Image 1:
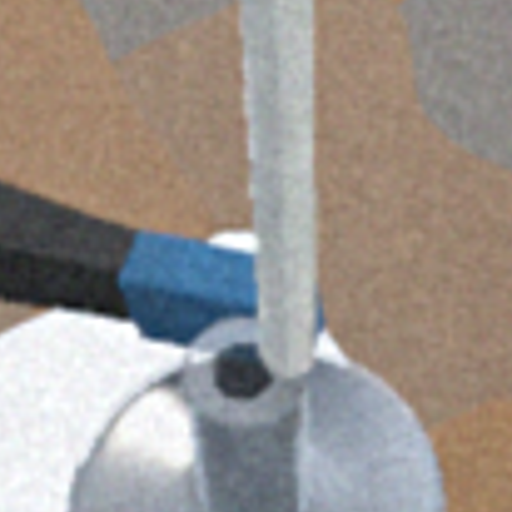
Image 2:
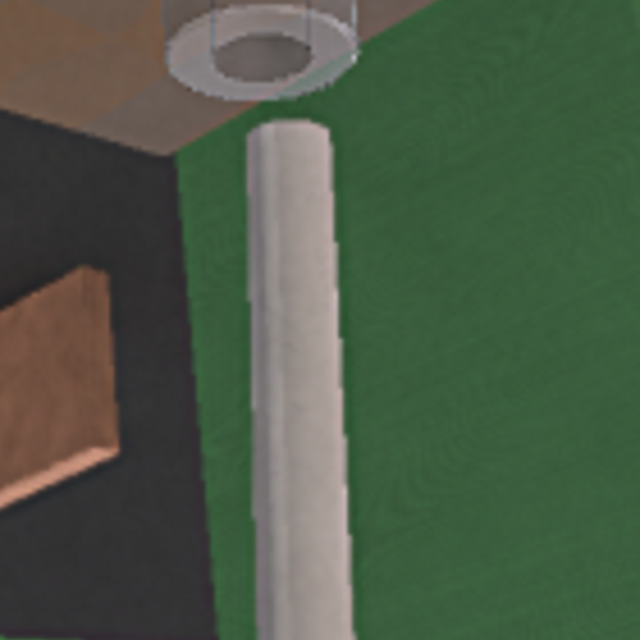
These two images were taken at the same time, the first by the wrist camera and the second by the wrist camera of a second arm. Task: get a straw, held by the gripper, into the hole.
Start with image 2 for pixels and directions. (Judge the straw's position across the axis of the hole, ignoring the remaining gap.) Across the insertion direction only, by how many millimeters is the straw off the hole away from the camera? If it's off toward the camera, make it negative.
+4.9 mm
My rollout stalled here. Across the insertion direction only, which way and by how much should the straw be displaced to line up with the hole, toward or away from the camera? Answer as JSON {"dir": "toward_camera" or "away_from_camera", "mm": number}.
{"dir": "toward_camera", "mm": 4.9}
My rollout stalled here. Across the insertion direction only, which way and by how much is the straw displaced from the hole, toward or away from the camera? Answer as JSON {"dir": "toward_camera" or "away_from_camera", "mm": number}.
{"dir": "away_from_camera", "mm": 4.9}
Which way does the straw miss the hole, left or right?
right
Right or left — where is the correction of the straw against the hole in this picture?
Left
